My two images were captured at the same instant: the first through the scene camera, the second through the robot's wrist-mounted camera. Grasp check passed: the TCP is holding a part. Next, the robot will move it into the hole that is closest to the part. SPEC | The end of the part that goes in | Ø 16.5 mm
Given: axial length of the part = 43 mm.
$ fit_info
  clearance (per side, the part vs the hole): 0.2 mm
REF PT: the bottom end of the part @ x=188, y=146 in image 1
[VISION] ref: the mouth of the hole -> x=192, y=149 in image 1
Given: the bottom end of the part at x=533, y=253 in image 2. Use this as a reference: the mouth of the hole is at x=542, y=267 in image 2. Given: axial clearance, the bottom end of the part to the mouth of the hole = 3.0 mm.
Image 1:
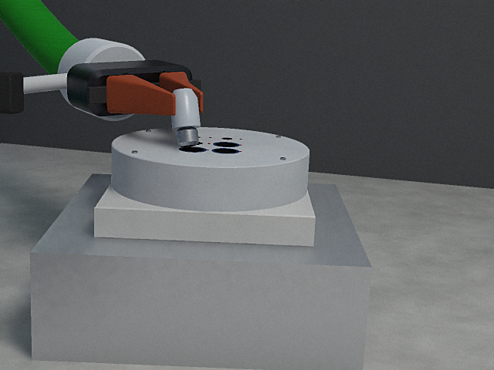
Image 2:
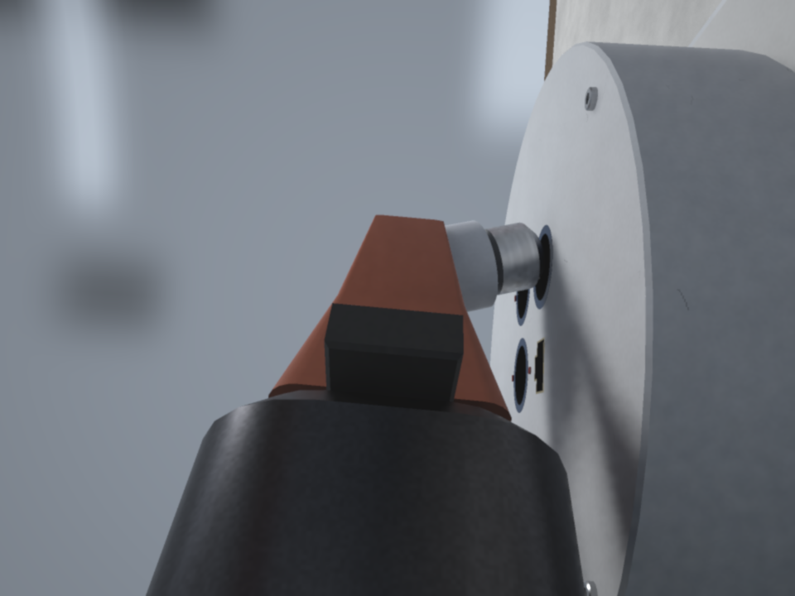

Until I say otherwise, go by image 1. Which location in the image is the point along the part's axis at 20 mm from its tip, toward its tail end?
x=185, y=120
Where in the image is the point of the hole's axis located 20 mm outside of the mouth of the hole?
x=193, y=123
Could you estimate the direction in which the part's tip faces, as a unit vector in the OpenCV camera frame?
[0.11, 0.99, -0.06]
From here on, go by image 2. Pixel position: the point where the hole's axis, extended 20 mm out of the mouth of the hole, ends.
x=462, y=261
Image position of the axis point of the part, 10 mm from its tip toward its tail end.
x=495, y=261
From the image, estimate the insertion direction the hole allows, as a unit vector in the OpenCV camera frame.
[1.00, 0.07, -0.03]
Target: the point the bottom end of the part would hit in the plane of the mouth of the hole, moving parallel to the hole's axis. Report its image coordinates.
x=545, y=254
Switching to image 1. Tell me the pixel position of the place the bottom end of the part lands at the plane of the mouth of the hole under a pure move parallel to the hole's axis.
x=188, y=149
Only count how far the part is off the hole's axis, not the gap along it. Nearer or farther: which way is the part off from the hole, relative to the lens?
Nearer
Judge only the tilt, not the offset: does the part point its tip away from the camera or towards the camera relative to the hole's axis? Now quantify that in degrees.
18.2 degrees towards
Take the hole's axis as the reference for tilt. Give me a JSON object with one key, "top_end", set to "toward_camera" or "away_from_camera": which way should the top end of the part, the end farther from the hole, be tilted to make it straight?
{"top_end": "toward_camera"}
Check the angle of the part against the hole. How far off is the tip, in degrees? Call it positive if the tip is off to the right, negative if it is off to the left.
+7.5°
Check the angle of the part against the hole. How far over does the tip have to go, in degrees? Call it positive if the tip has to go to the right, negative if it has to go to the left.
-7.5°
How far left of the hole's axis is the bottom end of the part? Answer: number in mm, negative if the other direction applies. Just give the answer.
3.4
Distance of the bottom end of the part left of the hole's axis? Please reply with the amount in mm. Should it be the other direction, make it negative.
3.4
